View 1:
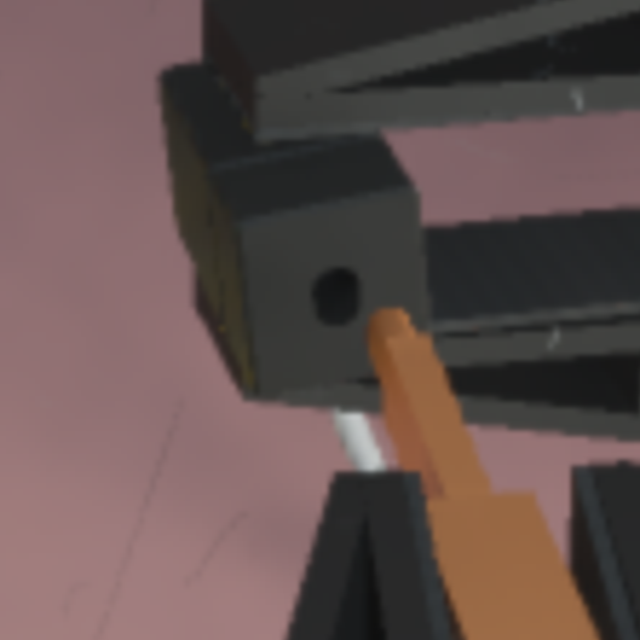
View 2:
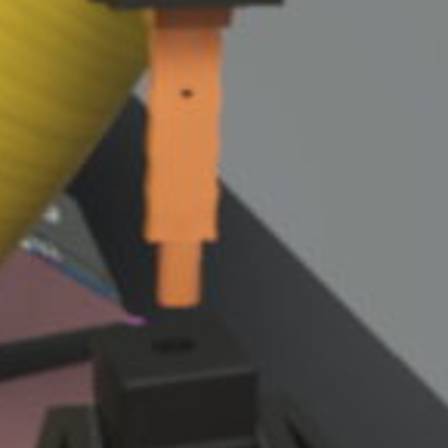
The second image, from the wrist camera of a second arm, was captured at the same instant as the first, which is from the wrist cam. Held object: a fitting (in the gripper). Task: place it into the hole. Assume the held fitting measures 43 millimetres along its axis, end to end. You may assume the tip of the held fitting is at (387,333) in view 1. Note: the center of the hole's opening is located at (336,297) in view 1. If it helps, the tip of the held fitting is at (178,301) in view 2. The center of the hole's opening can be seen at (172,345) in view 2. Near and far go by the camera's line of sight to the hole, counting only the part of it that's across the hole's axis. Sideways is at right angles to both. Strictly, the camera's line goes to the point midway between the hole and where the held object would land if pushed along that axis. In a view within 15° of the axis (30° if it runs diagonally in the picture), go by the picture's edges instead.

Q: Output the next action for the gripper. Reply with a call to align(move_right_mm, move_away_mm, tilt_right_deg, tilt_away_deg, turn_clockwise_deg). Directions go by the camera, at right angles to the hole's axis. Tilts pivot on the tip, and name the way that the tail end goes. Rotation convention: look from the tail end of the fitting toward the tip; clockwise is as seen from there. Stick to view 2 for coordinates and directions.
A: align(-0.5, 1.7, -2, -6, -5)
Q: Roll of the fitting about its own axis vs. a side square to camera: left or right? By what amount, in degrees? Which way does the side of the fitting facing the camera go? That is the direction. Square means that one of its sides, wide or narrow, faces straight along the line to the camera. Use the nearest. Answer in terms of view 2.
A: Hard to tell from this view: probably between 17° left and 18° right. I'd look again from closer, or from another side.
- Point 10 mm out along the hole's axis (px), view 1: (380,378)
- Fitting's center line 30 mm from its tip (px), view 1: (492,599)
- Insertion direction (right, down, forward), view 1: [-0.24, -0.46, 0.86]
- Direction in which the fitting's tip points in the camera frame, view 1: [-0.14, -0.42, 0.89]
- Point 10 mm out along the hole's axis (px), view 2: (172,246)
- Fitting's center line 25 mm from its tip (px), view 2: (185,23)
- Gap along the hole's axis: 5.4 mm
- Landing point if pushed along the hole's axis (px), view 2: (178,354)
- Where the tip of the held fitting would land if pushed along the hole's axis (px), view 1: (364,291)
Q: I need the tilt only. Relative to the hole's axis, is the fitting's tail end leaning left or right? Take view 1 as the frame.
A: Left
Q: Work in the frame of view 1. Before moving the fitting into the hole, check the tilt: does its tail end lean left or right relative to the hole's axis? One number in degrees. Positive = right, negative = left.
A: -4
